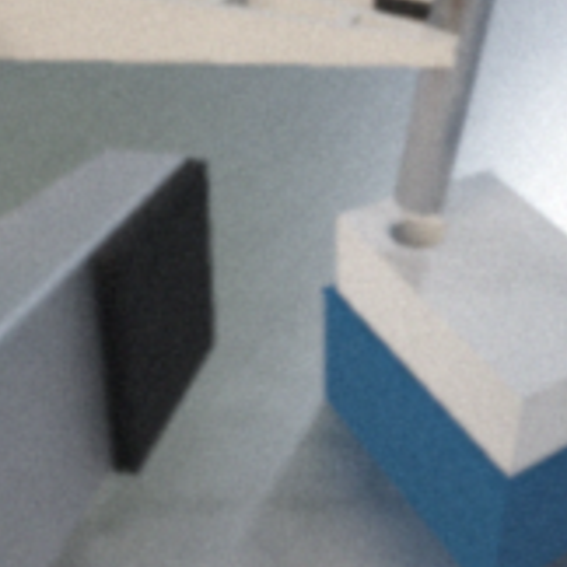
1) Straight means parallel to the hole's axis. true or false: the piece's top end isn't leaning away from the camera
true
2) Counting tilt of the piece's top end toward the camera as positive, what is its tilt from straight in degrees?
3°
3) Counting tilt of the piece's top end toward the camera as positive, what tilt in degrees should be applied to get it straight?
-3°
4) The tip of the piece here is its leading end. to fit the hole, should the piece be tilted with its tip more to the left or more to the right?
right
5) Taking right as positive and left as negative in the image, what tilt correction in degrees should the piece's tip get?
7°
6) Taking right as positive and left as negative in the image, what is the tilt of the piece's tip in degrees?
-7°
